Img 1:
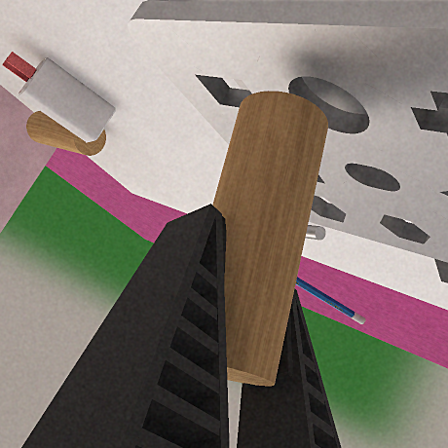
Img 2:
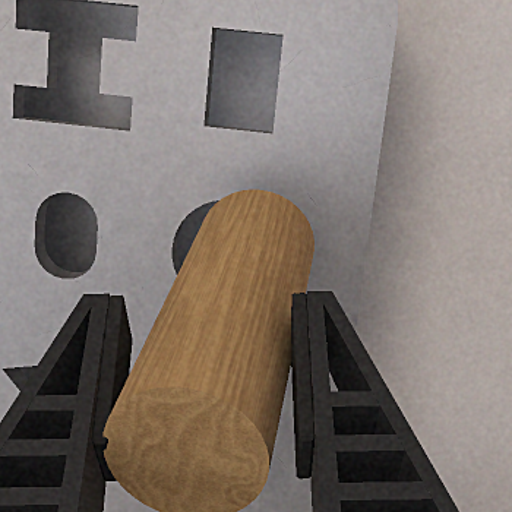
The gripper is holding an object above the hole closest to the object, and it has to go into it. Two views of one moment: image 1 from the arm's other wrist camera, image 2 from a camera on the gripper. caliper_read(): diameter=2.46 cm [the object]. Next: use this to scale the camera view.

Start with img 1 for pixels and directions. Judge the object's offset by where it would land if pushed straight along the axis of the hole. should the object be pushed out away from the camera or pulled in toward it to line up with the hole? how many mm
pushed out away from the camera, 2 mm
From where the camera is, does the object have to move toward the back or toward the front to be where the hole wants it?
back
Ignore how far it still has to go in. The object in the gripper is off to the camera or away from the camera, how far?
To the camera, 2 mm.
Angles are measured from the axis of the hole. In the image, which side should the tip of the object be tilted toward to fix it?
Right
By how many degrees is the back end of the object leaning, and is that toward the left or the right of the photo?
14°, toward the right.
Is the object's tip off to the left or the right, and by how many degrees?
The left, 14°
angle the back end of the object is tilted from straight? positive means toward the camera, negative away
+9°
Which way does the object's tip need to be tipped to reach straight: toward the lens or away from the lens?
Toward the lens, by 9°.
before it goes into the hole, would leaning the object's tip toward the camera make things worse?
no
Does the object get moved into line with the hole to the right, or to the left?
right
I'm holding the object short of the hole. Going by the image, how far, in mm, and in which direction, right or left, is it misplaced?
9 mm, left
